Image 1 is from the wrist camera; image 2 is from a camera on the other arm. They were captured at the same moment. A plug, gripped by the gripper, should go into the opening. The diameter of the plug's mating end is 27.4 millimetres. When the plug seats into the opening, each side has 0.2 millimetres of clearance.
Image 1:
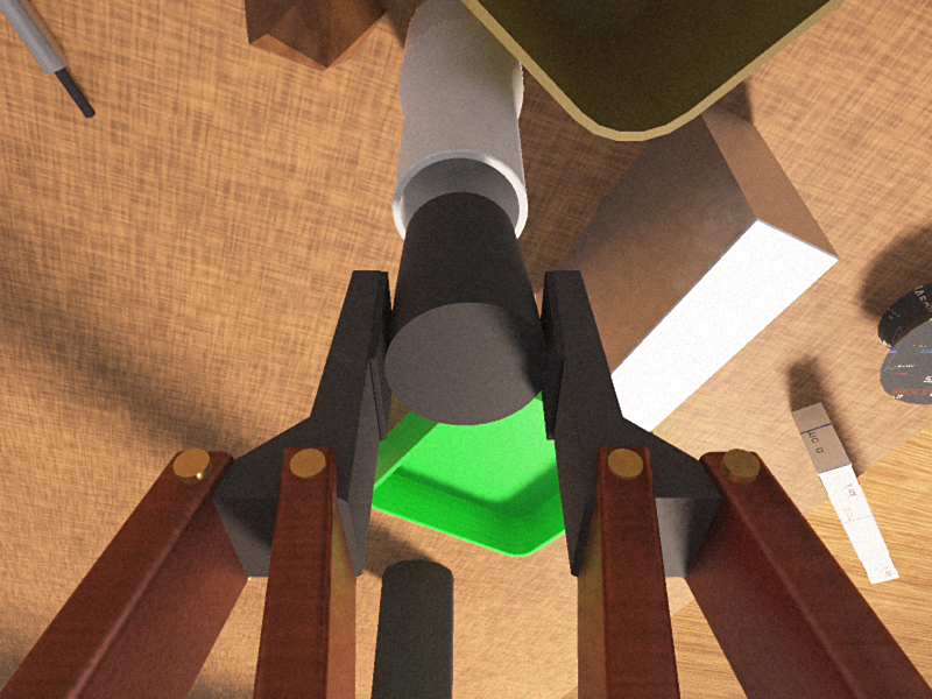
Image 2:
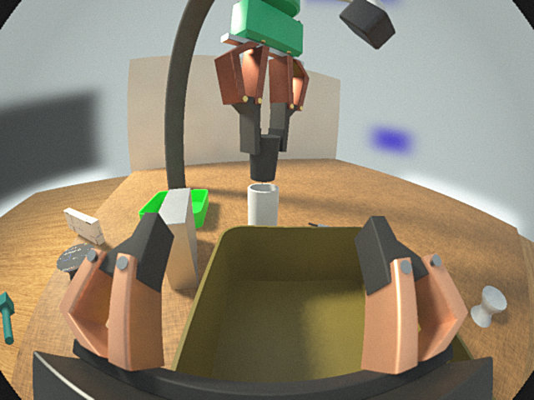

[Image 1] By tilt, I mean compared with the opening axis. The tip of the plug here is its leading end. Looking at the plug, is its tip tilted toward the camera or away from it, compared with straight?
away

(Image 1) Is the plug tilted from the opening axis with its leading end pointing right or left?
left

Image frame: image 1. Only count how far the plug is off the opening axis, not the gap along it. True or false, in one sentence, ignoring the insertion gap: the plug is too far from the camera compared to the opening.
True, it is too far from the camera.
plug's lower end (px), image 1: (460, 242)
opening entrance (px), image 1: (459, 212)
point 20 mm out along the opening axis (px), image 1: (459, 265)
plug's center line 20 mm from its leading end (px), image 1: (463, 294)
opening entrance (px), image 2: (263, 187)
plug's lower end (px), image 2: (262, 178)
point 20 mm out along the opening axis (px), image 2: (264, 167)
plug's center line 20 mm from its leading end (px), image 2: (263, 158)
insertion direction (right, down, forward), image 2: [-0.03, 0.93, 0.35]
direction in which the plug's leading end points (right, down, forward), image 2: [-0.06, 0.90, 0.43]
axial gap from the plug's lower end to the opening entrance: 9 mm
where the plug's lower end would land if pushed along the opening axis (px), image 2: (262, 186)
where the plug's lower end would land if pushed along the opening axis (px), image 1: (460, 218)

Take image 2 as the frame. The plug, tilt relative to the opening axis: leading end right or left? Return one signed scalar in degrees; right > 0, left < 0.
-2

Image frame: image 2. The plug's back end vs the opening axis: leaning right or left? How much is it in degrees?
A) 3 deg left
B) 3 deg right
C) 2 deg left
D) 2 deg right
D
